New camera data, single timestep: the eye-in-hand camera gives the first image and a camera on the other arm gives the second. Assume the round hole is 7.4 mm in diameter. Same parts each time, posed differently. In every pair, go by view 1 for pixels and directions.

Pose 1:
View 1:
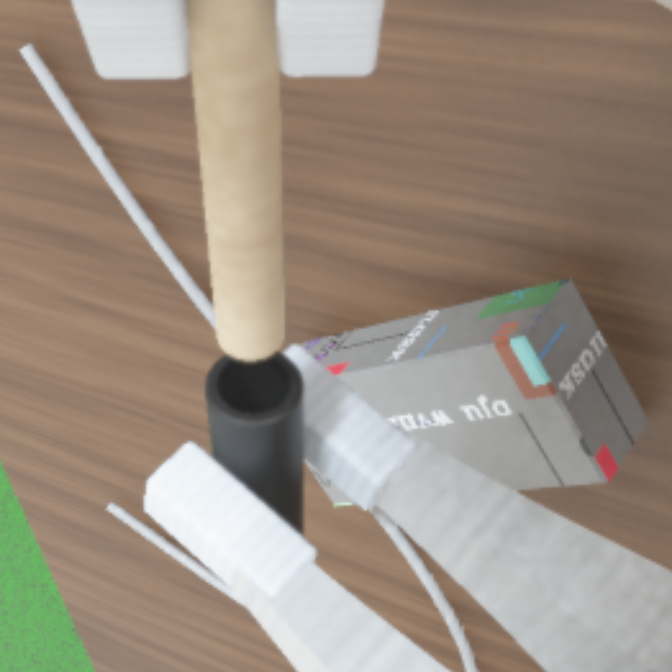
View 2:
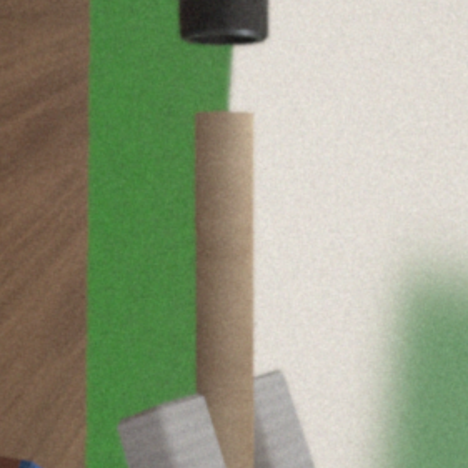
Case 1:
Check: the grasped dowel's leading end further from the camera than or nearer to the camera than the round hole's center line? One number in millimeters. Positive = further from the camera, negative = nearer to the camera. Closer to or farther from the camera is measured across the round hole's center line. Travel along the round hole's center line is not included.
0

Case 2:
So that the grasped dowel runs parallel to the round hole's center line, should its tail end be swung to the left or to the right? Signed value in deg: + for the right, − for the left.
0

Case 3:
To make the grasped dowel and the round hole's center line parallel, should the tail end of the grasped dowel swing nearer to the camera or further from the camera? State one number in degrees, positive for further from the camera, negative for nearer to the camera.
0

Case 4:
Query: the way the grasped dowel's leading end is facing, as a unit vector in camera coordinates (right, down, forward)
[0.01, 0.56, 0.83]

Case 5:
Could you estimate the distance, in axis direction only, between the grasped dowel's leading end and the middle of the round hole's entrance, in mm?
8 mm

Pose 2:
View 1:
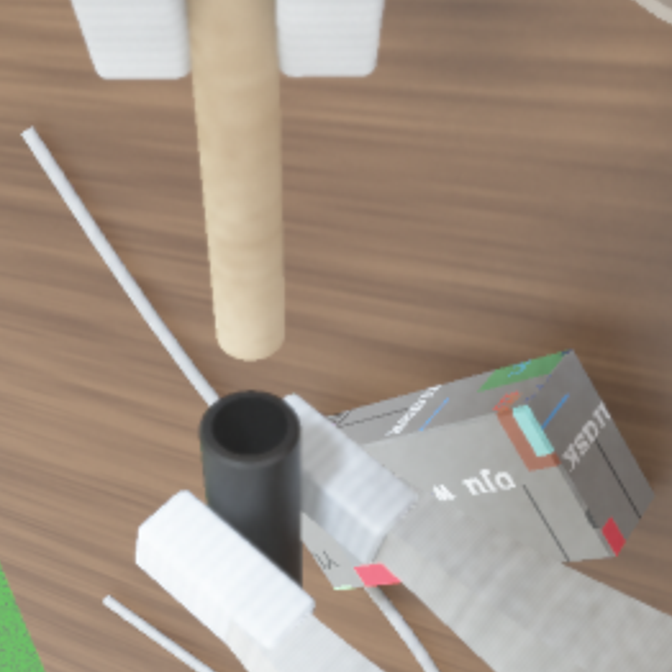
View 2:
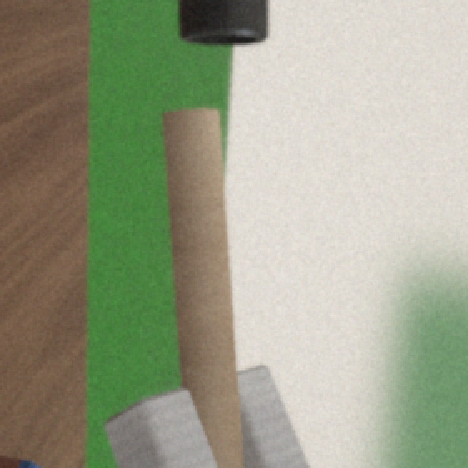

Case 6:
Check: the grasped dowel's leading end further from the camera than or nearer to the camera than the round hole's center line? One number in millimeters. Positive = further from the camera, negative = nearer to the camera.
+5

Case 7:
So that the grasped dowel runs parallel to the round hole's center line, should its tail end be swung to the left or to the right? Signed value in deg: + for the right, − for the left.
0

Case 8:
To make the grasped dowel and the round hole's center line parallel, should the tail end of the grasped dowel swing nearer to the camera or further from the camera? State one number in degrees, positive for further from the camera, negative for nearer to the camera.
+5

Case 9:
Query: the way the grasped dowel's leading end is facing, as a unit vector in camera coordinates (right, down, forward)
[0.01, 0.56, 0.83]

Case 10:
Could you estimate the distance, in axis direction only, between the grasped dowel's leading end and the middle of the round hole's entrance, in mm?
8 mm

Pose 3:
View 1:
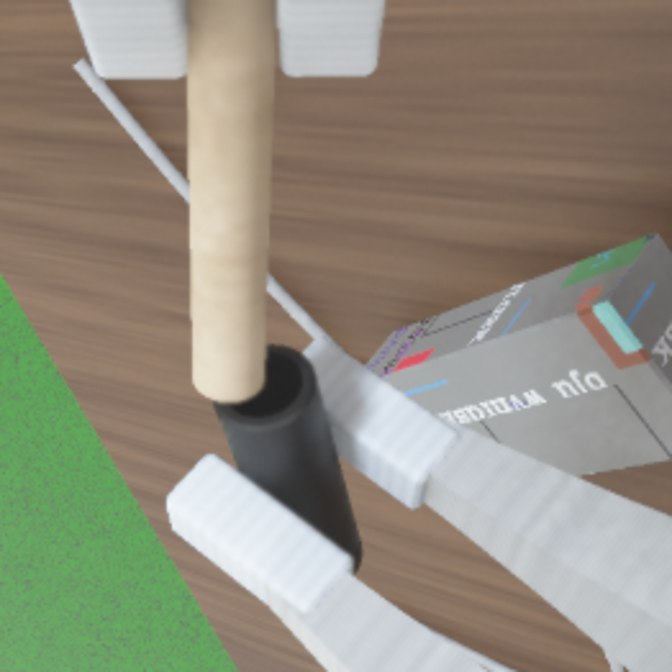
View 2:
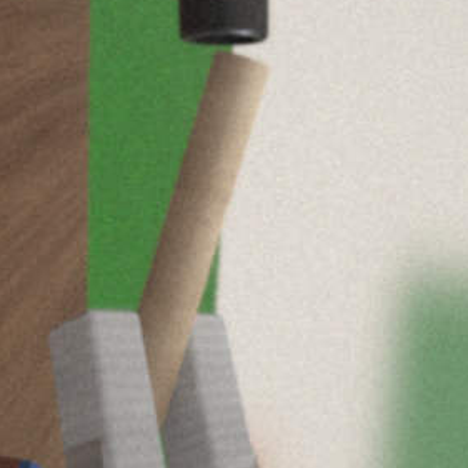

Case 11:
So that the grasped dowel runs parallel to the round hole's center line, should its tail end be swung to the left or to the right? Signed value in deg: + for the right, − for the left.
-15

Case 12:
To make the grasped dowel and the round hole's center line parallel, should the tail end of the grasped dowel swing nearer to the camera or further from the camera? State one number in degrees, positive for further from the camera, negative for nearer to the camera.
-8

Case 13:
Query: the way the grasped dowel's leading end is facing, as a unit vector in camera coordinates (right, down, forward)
[-0.04, 0.71, 0.70]

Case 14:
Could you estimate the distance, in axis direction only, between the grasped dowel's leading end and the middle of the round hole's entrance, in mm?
2 mm
